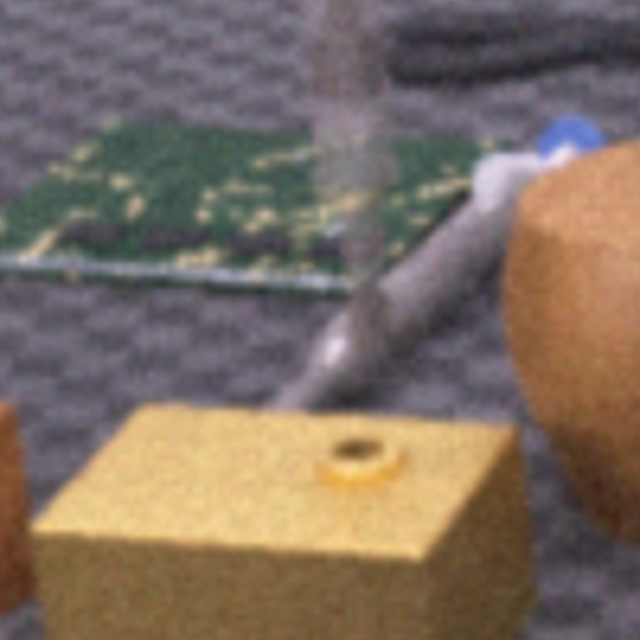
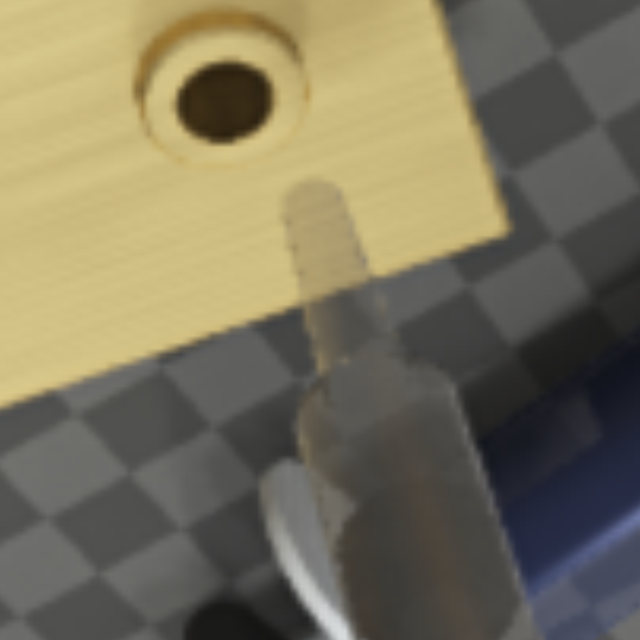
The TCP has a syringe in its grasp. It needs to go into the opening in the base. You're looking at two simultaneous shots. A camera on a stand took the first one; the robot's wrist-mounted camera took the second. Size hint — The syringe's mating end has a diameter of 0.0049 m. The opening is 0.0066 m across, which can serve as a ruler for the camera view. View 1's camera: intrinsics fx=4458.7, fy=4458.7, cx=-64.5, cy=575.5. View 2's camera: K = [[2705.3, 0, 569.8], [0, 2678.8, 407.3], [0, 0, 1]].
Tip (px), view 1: [372, 354]
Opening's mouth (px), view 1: [358, 449]
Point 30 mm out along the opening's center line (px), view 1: [331, 217]
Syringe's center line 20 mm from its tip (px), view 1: [358, 193]
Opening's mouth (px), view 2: [225, 102]
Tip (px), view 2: [312, 205]
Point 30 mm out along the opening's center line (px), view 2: [306, 392]
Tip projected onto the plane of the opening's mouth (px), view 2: [277, 92]
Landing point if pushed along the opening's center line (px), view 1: [383, 452]
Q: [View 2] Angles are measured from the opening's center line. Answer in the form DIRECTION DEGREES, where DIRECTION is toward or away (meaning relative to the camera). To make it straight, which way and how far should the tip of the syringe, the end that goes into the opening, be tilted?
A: toward 3
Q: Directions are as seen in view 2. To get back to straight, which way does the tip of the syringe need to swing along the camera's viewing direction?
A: Toward the camera
